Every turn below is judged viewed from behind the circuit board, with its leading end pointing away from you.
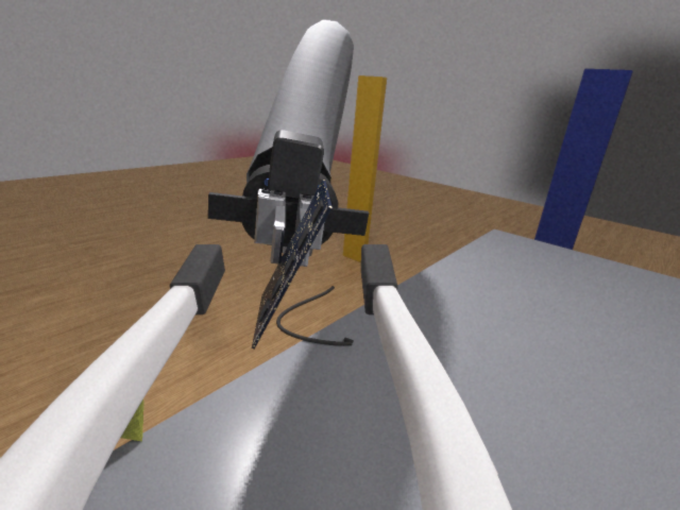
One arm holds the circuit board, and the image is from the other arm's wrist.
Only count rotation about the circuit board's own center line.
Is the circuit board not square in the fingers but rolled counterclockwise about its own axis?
yes

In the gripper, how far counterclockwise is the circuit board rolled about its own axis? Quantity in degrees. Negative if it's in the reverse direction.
20
